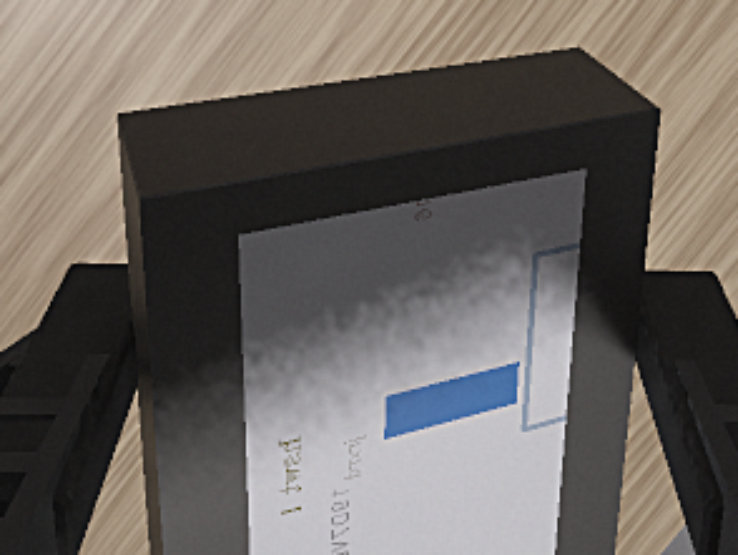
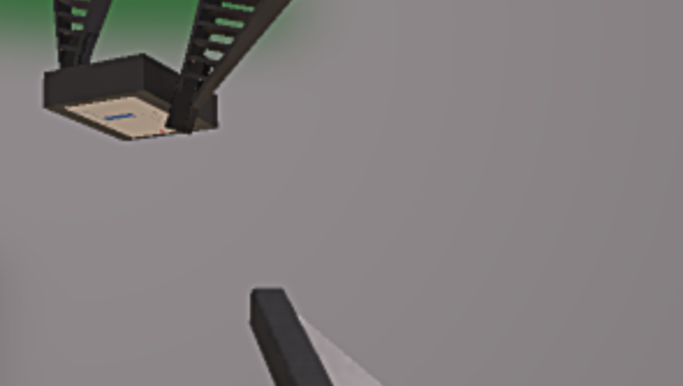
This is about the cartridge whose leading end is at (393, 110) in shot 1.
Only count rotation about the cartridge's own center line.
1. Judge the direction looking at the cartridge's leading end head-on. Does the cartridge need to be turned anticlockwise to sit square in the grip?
No
